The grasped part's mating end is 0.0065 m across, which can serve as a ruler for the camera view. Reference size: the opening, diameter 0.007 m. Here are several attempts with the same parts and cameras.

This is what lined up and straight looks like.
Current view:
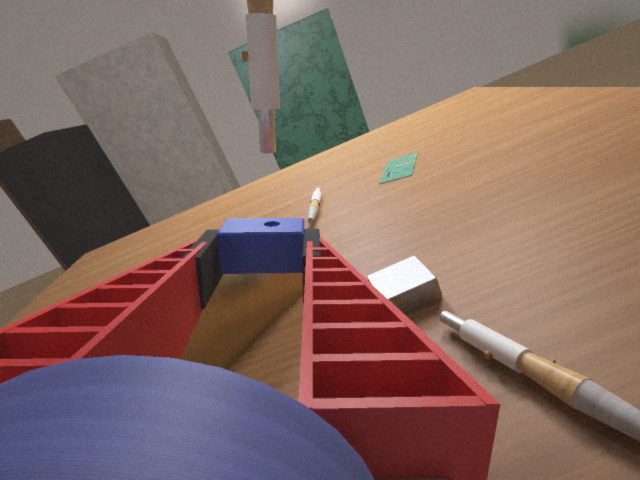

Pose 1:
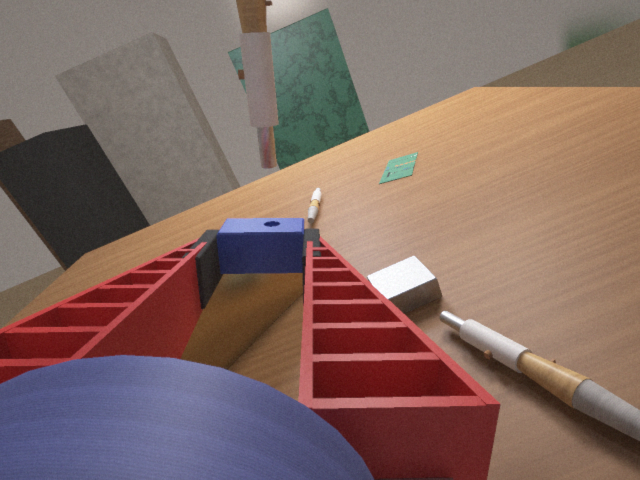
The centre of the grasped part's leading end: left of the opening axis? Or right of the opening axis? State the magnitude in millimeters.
right, 0.1 mm
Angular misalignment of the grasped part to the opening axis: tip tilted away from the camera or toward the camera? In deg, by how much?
away, 4.1°
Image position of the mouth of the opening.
[271, 223]

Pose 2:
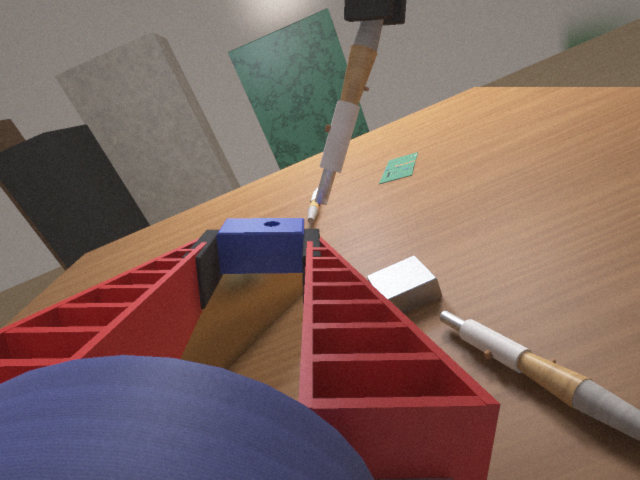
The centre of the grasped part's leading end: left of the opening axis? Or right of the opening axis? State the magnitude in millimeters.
right, 22.7 mm
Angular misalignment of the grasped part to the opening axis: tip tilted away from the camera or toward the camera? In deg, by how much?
toward, 10.3°
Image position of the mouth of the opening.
[271, 223]

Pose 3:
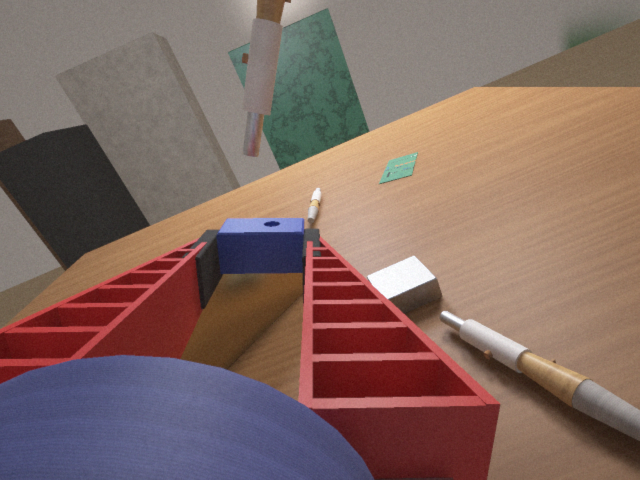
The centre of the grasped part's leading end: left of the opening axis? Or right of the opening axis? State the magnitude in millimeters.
left, 7.1 mm
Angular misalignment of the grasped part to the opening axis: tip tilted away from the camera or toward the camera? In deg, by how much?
toward, 1.9°
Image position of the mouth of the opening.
[271, 223]

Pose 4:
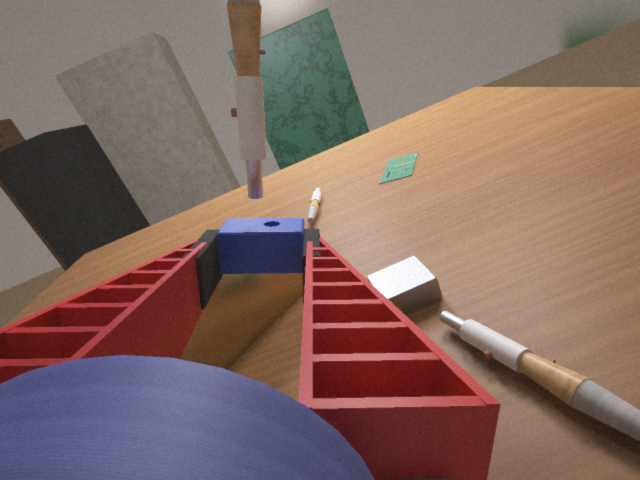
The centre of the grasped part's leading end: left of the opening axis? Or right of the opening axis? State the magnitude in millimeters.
left, 6.3 mm
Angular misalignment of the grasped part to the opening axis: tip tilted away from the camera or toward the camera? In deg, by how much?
toward, 2.2°
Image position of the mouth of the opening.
[271, 223]

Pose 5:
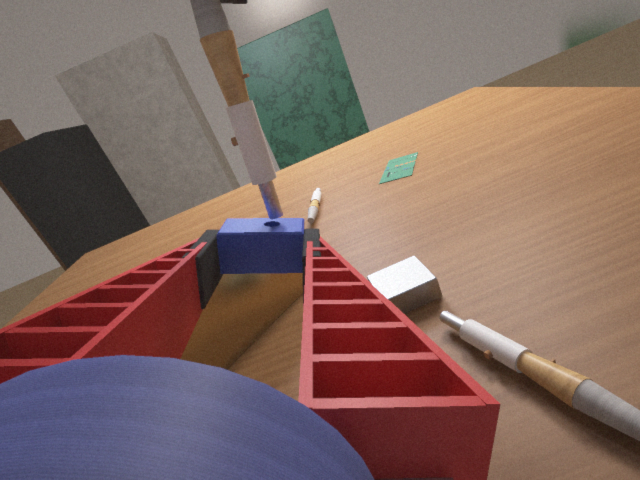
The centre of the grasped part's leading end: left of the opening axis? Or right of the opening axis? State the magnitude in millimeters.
right, 2.1 mm
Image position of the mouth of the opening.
[271, 223]

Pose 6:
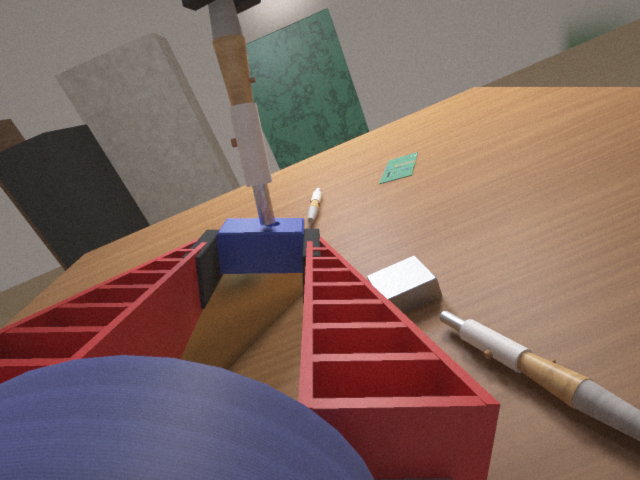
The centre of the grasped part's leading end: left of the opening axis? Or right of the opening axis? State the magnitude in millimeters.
left, 1.6 mm
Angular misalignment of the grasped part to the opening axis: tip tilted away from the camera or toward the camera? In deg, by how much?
toward, 12.7°
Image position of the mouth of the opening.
[271, 223]

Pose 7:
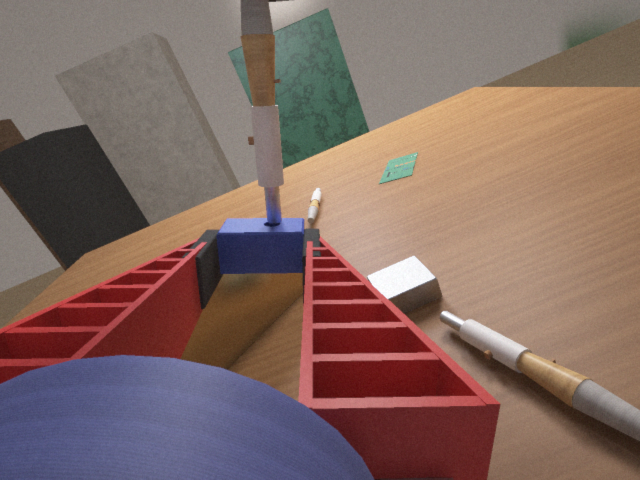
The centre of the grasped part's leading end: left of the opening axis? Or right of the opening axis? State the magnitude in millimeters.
right, 1.2 mm
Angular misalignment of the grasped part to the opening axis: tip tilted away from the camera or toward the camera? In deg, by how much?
toward, 0.8°
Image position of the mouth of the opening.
[271, 223]
